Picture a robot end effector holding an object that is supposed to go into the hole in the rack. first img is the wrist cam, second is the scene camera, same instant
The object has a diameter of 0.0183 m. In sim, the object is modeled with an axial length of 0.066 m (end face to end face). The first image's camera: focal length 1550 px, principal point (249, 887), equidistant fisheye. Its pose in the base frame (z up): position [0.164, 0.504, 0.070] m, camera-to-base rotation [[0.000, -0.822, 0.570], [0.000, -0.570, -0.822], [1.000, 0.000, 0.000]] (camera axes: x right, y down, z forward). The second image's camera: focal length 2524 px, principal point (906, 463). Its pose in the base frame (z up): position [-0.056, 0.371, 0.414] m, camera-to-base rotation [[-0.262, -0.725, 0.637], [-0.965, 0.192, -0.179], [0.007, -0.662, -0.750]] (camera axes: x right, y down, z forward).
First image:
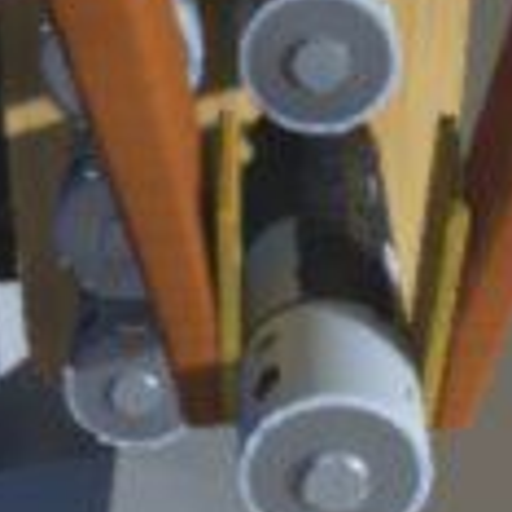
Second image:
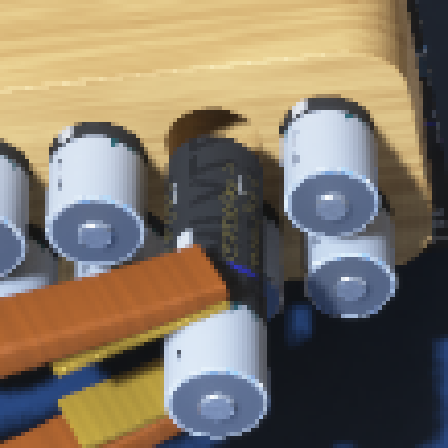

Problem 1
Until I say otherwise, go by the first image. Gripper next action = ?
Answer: It's lined up and straight, so slide it straight in.
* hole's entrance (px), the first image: (309, 160)
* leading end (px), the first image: (312, 186)
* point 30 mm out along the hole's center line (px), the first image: (317, 264)
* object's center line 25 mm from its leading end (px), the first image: (319, 277)
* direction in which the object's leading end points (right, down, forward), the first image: [0.00, -0.77, 0.63]
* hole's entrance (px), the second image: (214, 144)
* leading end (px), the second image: (214, 169)
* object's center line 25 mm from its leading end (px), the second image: (215, 255)
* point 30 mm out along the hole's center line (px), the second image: (215, 245)
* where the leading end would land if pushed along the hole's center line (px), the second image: (214, 143)
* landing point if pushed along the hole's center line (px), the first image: (310, 161)
